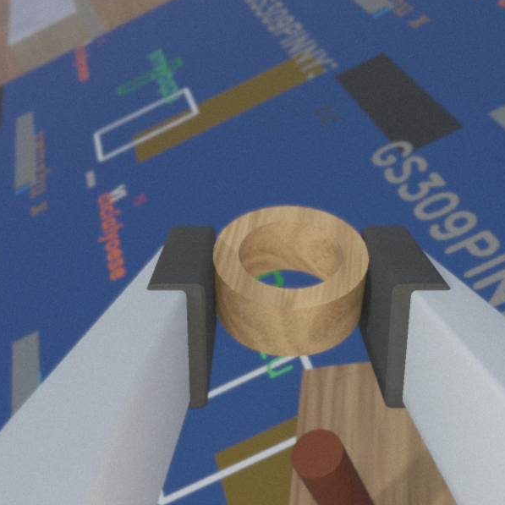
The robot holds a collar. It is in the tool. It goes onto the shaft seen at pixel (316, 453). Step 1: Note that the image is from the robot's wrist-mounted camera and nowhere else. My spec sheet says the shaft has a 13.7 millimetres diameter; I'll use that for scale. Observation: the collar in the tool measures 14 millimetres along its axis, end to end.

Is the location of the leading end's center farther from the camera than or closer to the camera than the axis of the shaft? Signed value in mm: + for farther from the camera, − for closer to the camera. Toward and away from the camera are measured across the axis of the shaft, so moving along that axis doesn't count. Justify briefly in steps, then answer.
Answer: Leading end at (288, 302), shaft at (316, 453)
Gap along the axis ≈ 41.4 mm
Pushed straight on, it lands at (339, 404)
Its miss has a component of 31.6 px farther from the camera
Scale that way ≈ 3.27 px/mm
Offset = 31.6 / 3.27 = 9.7 mm
Answer: 9.7
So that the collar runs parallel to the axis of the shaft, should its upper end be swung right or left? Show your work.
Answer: Leading end at (288, 302)
10 mm back along its center line: (289, 268)
If it were straight, that would be at (273, 271)
The difference has a component of 16.1 px right
At about 4.69 px/mm, that's 16.1 / 4.69 = 3.4 mm
Its upper end leans asin(3.4 / 10) = 20° that way, so its leading end points left
Answer: Left
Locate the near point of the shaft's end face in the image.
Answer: (327, 474)
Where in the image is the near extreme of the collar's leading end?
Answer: (315, 354)
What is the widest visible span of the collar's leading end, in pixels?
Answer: 145
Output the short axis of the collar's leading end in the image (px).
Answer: 102
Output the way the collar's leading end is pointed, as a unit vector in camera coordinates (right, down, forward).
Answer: [0.00, 0.74, 0.68]
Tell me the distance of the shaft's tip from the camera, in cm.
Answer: 18.1 cm
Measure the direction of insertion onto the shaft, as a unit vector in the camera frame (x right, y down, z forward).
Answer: [0.36, 0.67, 0.65]
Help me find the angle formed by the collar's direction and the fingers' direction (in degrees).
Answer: 67
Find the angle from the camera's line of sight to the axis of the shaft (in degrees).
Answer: 35
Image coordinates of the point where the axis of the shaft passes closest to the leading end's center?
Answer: (258, 354)
